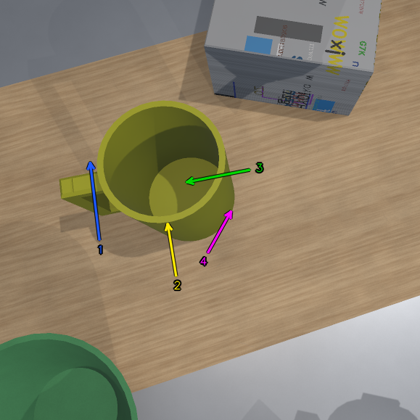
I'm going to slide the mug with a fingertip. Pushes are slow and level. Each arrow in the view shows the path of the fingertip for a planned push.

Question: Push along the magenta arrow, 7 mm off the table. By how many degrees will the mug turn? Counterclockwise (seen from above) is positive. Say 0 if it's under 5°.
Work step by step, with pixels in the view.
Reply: The push goes from (208, 252) to (230, 211).
In the view, it goes mostly up.
The center of mass is at (171, 185). Projected to the push's height, it's at (180, 196).
The push's line passes right of the center of mass.
Pushing up, right of the center of mass, turns it counterclockwise.
Answer: 17
